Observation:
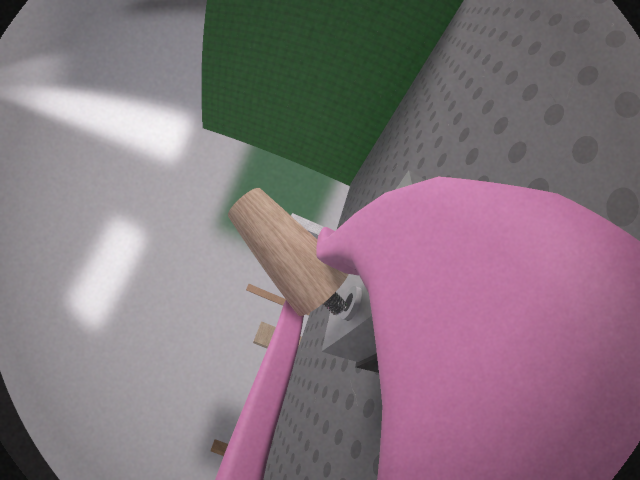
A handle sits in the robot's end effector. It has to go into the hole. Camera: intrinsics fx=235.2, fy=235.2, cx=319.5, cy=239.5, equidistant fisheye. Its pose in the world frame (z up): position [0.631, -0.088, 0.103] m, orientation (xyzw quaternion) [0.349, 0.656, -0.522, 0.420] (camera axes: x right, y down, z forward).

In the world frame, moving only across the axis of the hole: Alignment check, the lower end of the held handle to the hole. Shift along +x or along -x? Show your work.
Move toward the bottom of the picture ≈ -4.1 mm, along [0.92, 0.40, 0.00]
Move to the far side ≈ 5.1 mm, along [0.40, -0.92, 0.00]
x: -4.1 × 0.92 + 5.1 × 0.4 = -1.7 mm
So: -x

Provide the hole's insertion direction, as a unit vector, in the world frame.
[0.00, 0.00, -1.00]

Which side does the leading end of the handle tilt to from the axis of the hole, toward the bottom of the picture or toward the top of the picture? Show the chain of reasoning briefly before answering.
Leading end at (340, 309)
50 mm back along its center line: (259, 220)
If it were straight, that would be at (229, 263)
The difference has a component of 51.6 px toward the top of the picture
At about 2.45 px/mm, that's 51.6 / 2.45 = 21.1 mm
Its rear end leans asin(21.1 / 50) = 25° that way, so its leading end points toward the bottom of the picture
So: Down

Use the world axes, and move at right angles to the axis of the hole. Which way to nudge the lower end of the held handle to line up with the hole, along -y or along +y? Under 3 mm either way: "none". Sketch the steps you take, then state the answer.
Move toward the bottom of the picture ≈ -4.1 mm, along [0.92, 0.40, 0.00]
Move to the far side ≈ 5.1 mm, along [0.40, -0.92, 0.00]
y: -4.1 × 0.4 + 5.1 × -0.92 = -6.3 mm
So: -y

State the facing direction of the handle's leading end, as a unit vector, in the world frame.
[0.41, 0.11, -0.90]

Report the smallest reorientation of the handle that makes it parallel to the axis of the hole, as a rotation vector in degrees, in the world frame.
[-6, 24, 0]
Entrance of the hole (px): (348, 302)
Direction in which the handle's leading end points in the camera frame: [0.66, 0.75, 0.06]
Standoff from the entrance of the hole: 3.8 mm
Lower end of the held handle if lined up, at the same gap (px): (340, 299)
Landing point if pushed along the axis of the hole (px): (348, 312)
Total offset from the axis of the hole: 6.6 mm
